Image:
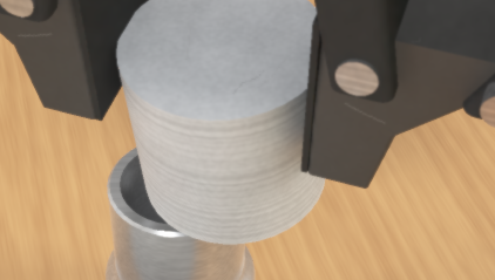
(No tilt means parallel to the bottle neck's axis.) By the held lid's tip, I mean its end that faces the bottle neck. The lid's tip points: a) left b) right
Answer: b
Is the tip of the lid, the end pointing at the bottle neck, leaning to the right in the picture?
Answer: Yes
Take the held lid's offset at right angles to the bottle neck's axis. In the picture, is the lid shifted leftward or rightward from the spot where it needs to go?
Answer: It's shifted rightward.
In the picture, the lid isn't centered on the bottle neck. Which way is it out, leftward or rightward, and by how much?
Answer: Rightward, 9 mm
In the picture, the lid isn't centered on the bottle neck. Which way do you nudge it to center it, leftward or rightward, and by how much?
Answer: Leftward, 9 mm
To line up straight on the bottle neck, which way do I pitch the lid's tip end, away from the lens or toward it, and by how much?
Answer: Toward the lens, 5°
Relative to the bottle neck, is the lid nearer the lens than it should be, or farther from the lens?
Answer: Nearer
